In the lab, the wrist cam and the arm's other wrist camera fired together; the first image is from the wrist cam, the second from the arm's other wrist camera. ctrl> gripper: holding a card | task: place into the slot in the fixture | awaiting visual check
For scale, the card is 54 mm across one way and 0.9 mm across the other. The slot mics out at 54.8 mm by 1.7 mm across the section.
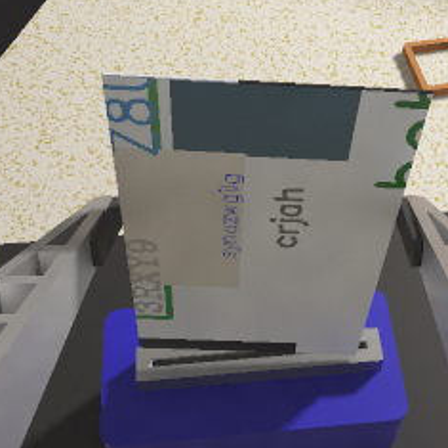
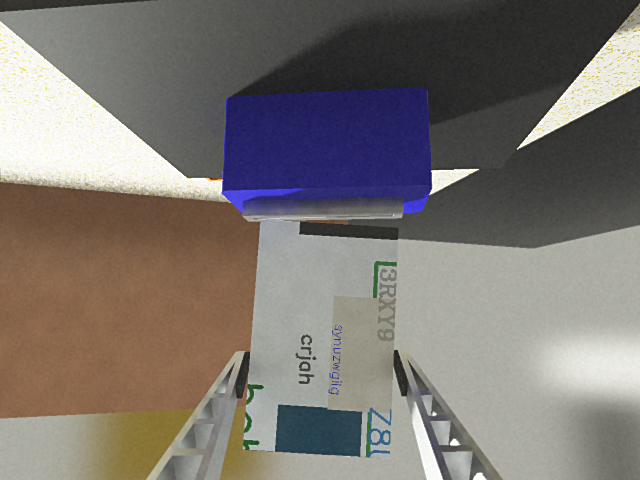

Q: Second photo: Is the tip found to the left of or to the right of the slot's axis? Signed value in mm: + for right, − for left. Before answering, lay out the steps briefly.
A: Tip at [329, 223], slot at [322, 217]
Gap along the axis ≈ 2.7 mm
Pushed straight in, it lands at [329, 216]
Its miss has a component of 6.9 px right
Scale that way ≈ 2.54 px/mm
Offset = 6.9 / 2.54 = 2.7 mm
Final answer: 2.7
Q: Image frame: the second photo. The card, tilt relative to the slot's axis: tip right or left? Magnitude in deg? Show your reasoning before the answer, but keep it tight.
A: Tip at [329, 223]
50 mm back along its center line: [321, 354]
If it were straight, that would be at [329, 355]
The difference has a component of 7.7 px left
At about 2.68 px/mm, that's 7.7 / 2.68 = 2.9 mm
Its tail end leans asin(2.9 / 50) = 3° that way, so its tip points right
Final answer: 3 degrees right
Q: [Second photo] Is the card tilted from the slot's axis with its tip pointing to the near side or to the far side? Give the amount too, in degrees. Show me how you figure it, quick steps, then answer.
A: If it were straight, the card would be seen about 76° from end-on
It's seen about 81° from end-on
Its tail end leans 81 - 76 = 5° to the far side, so its tip points to the near side
Final answer: 5 degrees to the near side
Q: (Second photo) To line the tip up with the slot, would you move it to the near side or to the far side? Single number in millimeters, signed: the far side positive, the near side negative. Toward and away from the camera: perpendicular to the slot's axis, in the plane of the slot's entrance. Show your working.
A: The second photo: tip at [329, 223], slot at [322, 217]
The first photo: tip at [249, 350], slot at [259, 353]
Let g be the gap along the axis, d the offset away from the second photo's camera, and s the offset to the right in the second photo
s ≈ 2.7 mm
In the second photo it looks 2.5 mm out along the axis: 0.97 g + 0.25 d = 2.5
In the first photo it looks 0.9 mm out along the axis: 0.43 g + 0.9 d + 0.02 s = 0.9
Solving: g = 2.7 mm, d = -0.3 mm
Final answer: 0.3
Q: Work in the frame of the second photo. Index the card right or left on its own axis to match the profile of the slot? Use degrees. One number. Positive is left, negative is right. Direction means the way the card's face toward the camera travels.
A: 6
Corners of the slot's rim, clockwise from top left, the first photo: [154, 359], [363, 342], [364, 348], [154, 366]
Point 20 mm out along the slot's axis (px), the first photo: [259, 316]
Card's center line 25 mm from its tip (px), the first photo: [253, 294]
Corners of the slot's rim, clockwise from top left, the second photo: [255, 218], [391, 214], [390, 216], [256, 219]
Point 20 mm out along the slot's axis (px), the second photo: [322, 267]
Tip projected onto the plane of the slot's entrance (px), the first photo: [249, 355]
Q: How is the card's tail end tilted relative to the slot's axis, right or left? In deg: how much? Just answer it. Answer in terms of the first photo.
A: 3 degrees right
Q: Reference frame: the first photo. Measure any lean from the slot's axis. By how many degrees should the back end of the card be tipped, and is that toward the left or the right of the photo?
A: 3°, toward the left.
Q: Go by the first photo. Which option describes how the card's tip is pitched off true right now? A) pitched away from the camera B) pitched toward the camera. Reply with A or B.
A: B
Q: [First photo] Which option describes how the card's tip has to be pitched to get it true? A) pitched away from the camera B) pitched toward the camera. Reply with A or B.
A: A
